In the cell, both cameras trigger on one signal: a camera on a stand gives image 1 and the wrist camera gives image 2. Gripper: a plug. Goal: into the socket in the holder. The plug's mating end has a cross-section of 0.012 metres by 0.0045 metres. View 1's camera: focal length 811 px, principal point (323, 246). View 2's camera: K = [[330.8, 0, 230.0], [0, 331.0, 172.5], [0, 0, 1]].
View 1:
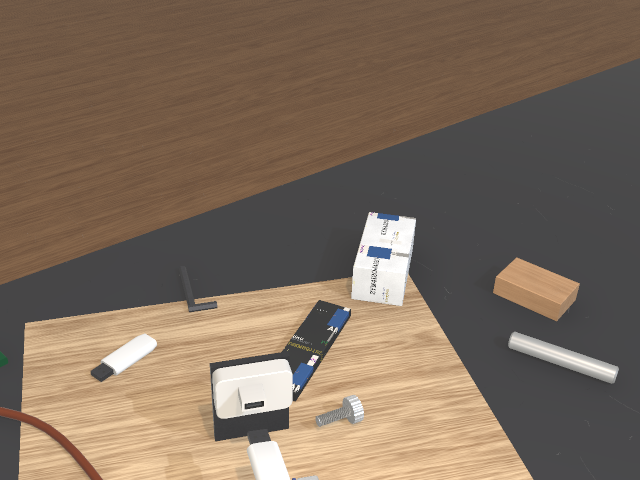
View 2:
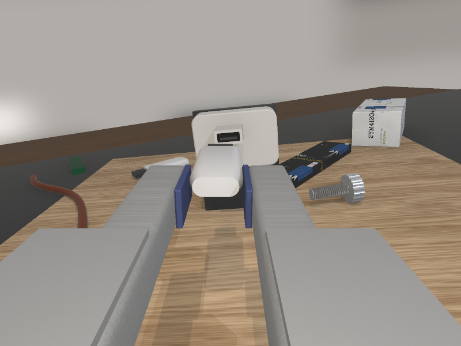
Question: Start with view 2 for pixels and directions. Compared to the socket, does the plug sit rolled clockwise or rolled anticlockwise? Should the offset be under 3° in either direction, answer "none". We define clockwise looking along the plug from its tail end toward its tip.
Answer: Clockwise
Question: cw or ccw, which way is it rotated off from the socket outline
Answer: cw
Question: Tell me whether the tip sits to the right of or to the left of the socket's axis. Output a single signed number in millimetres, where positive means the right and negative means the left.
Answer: -2.7
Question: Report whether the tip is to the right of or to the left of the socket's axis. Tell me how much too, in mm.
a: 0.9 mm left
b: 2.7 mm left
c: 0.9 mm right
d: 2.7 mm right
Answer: b
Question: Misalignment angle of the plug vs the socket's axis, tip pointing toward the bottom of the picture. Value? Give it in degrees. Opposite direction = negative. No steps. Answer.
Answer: 1
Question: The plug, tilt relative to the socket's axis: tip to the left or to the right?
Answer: Left
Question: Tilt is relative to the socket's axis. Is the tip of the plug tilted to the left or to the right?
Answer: The tip is tilted to the left.
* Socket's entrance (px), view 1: (254, 405)
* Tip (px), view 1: (257, 432)
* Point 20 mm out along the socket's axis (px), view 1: (260, 428)
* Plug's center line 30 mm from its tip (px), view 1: (269, 469)
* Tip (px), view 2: (220, 148)
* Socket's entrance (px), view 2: (228, 137)
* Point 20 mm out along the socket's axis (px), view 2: (226, 146)
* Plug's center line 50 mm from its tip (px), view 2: (216, 183)
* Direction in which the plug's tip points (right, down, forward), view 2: [0.00, -0.31, 0.95]
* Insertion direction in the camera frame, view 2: [0.05, -0.33, 0.94]
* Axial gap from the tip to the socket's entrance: 23.0 mm
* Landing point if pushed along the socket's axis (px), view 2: (223, 137)
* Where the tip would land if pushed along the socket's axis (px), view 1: (250, 405)
